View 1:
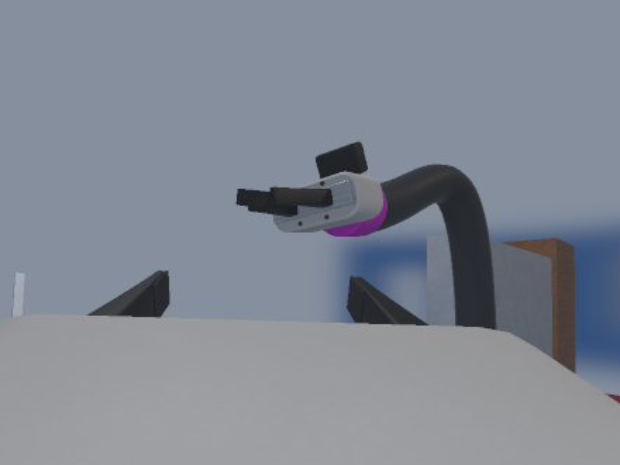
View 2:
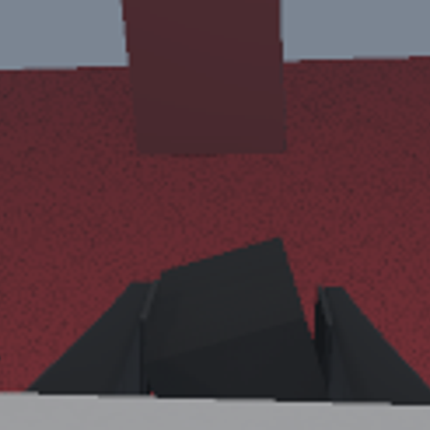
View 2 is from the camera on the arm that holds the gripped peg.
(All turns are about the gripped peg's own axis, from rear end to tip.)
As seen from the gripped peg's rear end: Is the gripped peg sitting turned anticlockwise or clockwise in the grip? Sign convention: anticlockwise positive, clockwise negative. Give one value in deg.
18.2
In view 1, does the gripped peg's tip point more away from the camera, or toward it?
Toward
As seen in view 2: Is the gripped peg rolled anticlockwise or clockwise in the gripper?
Anticlockwise
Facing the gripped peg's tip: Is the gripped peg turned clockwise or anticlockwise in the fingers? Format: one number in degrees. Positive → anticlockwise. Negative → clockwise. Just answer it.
-18.2
